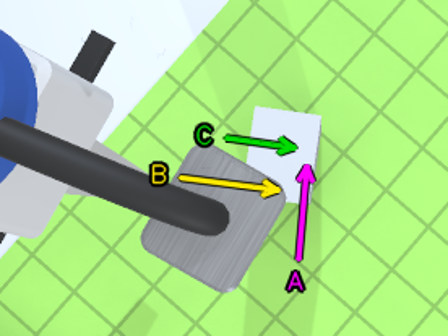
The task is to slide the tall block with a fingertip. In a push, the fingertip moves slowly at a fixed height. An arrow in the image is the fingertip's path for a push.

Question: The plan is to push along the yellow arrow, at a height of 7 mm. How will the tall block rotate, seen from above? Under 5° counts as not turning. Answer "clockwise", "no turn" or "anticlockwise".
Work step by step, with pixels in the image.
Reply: The push goes from (181, 177) to (277, 190).
In the image, it goes mostly right.
The center of mass is at (285, 159).
The push's line passes below the center of mass.
Pushing right, below the center of mass, turns it counterclockwise.
Answer: anticlockwise
